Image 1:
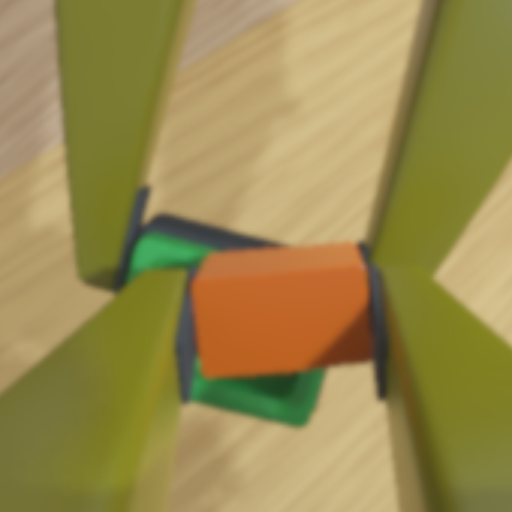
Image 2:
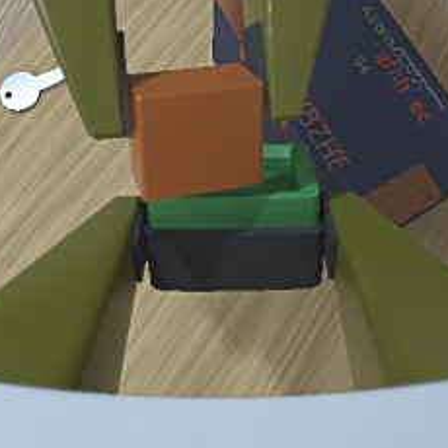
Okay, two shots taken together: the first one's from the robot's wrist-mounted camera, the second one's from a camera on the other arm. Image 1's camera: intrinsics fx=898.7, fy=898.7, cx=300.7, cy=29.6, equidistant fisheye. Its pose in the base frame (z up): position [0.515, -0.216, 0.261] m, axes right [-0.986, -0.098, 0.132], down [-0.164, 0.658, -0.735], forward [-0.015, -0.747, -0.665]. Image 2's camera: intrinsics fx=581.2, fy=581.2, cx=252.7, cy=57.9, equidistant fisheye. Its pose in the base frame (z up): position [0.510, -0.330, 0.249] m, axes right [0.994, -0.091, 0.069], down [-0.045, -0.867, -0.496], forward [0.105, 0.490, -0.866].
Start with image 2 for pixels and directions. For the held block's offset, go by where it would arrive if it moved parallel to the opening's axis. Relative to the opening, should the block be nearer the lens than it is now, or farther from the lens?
Farther

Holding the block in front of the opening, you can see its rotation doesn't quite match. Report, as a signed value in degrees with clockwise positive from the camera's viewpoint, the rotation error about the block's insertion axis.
-19.9 degrees

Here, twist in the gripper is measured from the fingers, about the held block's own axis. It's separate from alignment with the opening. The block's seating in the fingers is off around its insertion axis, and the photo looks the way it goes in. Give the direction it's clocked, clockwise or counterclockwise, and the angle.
counterclockwise, 4.4°

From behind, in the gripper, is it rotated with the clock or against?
against

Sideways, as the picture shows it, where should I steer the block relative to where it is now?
Further right
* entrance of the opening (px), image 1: [223, 337]
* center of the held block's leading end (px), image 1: [284, 291]
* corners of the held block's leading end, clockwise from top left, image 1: [205, 253], [355, 240], [363, 326], [214, 339]
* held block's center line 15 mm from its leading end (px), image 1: [283, 313]
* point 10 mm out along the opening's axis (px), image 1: [219, 354]
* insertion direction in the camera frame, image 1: [-0.03, 0.07, 1.00]
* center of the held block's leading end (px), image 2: [195, 176]
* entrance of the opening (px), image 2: [233, 168]
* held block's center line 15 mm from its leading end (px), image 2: [193, 107]
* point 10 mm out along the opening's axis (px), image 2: [232, 127]
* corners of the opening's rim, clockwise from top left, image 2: [174, 151], [293, 149], [300, 186], [165, 189]
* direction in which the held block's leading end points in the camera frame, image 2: [-0.01, 0.96, 0.28]
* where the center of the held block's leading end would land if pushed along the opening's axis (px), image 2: [196, 194]
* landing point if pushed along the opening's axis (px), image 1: [284, 285]

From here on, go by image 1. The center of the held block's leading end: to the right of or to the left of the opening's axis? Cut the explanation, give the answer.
right

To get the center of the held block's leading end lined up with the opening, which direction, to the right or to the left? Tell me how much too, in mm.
left, 10.1 mm
